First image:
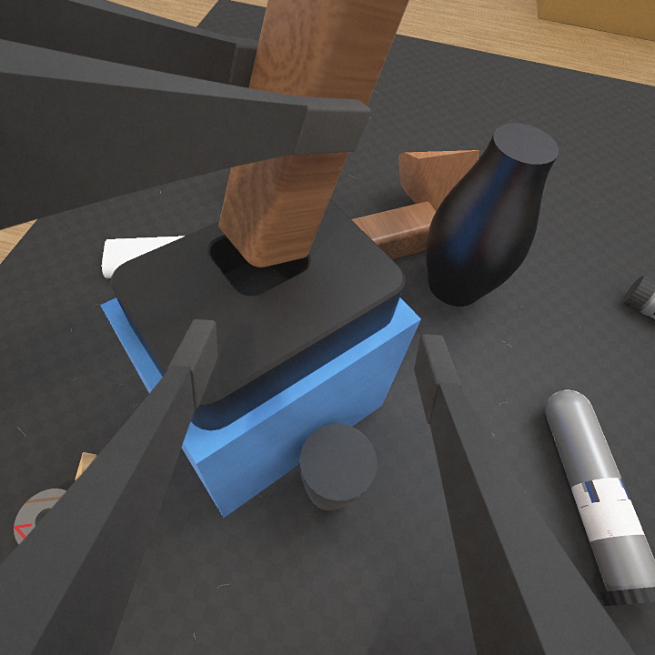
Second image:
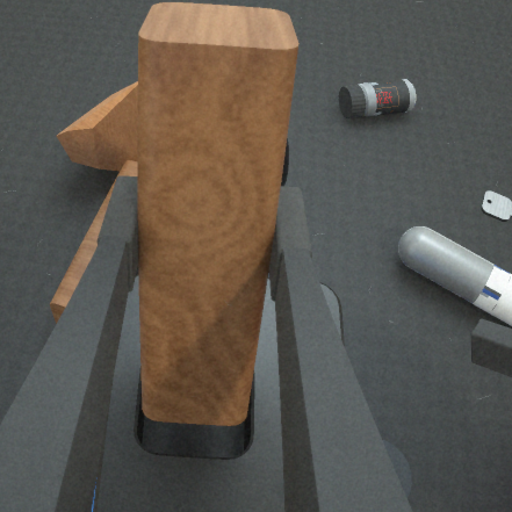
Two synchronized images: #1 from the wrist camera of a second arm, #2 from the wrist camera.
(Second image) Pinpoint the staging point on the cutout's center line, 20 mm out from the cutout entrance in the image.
[197, 379]
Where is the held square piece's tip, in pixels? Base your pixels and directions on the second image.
[196, 384]
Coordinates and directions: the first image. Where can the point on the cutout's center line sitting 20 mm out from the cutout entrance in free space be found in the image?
[257, 222]
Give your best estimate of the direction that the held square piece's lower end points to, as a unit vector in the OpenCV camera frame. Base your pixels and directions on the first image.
[-0.33, 0.66, 0.67]
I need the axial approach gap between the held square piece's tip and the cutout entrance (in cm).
0.84 cm
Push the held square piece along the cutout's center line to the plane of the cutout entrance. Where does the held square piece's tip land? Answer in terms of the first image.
[264, 251]
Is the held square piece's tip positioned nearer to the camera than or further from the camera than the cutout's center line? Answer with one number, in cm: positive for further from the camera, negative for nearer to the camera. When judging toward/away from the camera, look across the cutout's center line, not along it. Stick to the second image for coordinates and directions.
0.30
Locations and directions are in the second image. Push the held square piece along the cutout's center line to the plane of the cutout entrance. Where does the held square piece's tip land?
[195, 393]
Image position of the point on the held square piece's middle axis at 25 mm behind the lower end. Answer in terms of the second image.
[199, 328]
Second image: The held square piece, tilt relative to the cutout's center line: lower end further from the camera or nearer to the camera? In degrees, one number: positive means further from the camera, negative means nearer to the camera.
-19
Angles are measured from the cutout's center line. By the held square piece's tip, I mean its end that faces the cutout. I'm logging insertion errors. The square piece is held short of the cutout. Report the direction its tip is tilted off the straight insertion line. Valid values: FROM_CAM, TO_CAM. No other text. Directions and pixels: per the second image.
TO_CAM
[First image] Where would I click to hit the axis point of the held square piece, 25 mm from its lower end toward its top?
[279, 190]
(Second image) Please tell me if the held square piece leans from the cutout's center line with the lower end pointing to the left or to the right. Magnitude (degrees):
0°
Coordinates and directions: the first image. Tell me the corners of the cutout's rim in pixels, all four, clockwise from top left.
[203, 245], [270, 215], [315, 263], [246, 299]
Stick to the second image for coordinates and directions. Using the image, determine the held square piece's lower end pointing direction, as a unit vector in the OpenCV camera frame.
[-0.07, 0.86, 0.51]
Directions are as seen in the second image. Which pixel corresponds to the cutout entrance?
[195, 401]
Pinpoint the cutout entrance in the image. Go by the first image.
[259, 254]
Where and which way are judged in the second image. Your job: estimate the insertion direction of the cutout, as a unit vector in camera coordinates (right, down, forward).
[-0.06, 0.65, 0.76]
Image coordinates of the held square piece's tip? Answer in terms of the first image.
[264, 238]
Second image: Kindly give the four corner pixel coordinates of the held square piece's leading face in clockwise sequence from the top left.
[151, 344], [246, 350], [247, 426], [140, 419]
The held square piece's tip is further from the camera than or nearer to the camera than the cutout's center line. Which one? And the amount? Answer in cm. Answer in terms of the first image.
Further, 0.17 cm
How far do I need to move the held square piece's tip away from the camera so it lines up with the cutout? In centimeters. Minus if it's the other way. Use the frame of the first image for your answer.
-0.17
